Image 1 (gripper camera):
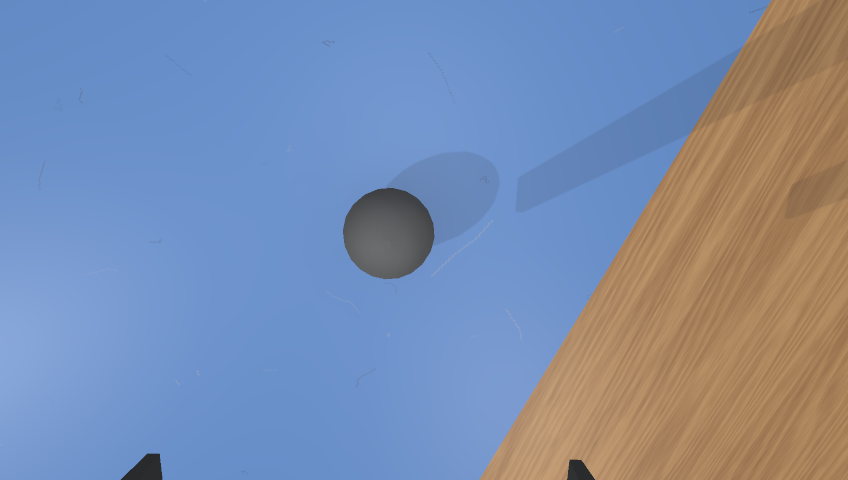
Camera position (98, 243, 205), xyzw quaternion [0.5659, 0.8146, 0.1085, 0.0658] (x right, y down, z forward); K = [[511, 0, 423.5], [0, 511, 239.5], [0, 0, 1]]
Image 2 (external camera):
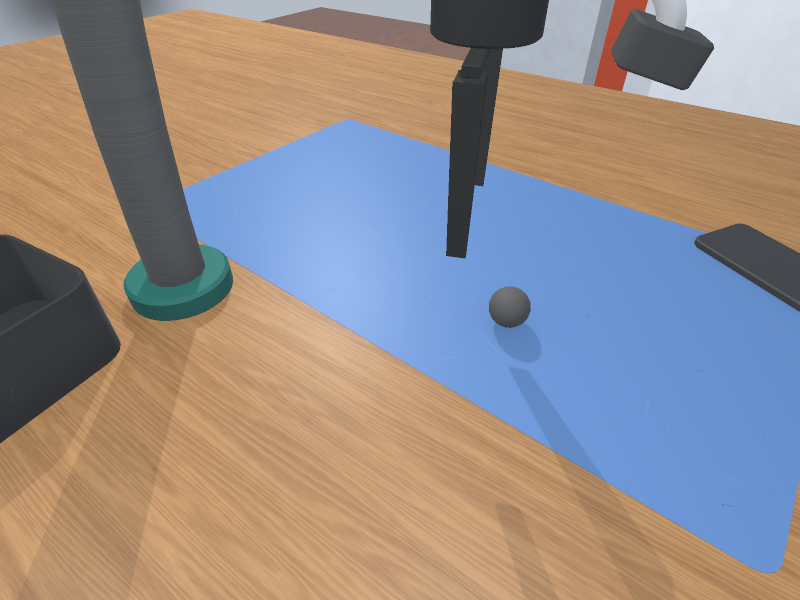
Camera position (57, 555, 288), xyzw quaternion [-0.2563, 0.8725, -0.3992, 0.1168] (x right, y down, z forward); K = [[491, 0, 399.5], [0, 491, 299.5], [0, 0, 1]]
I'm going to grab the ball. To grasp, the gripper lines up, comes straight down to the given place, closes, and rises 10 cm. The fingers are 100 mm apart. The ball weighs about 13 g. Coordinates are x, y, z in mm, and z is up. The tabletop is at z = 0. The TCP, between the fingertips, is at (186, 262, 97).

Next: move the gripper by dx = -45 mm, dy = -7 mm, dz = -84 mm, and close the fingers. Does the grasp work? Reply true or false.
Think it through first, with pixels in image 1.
Open fingertips: (277, 225) and (537, 231)
Their height above the table: 13 mm
Way in: clear.
The fingers overlap it by 21 mm from their tips.
Width at the pads: 34 mm
Once gripped, the pads press on it head-on.
Weight: about 13 g
Center of mass: (388, 233), 1 mm horizontally from the middle of where it's gripped
The pads can hold that.
Answer: true
